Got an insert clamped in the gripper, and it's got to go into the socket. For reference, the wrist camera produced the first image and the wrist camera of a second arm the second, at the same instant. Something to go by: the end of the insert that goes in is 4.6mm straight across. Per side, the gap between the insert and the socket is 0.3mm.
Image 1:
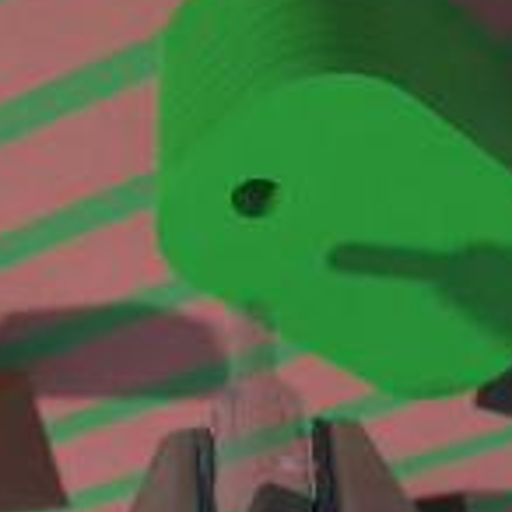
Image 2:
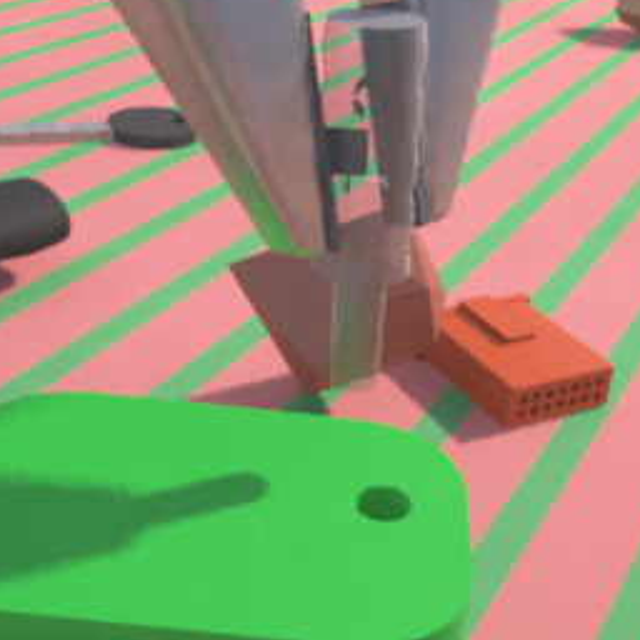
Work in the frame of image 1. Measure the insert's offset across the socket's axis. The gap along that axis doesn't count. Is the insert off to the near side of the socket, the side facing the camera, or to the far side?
far
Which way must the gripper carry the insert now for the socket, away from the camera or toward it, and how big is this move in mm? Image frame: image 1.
Toward the camera, 7.1 mm.
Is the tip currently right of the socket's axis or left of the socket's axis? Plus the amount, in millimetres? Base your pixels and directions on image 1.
Left, 1.6 mm
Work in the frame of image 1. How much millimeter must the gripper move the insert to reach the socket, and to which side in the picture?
1.6 mm to the right
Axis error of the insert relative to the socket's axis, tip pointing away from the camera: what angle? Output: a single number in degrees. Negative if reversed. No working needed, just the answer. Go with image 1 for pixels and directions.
-4
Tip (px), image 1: [249, 312]
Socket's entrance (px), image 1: [258, 199]
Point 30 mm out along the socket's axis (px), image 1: [276, 435]
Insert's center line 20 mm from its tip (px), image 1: [261, 484]
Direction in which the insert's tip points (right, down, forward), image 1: [-0.09, -0.85, 0.52]
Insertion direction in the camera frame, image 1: [-0.09, -0.81, 0.58]
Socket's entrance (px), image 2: [382, 503]
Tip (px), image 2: [353, 380]
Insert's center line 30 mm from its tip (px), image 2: [373, 60]
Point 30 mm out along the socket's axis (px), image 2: [423, 198]
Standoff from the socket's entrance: 8.7 mm
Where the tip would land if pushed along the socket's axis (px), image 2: [344, 459]
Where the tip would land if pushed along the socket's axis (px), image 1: [245, 252]
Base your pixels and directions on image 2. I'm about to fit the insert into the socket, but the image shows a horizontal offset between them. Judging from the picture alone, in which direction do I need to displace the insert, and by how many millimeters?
Right, 4.0 mm.
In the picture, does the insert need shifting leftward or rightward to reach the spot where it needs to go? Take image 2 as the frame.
It needs shifting rightward.
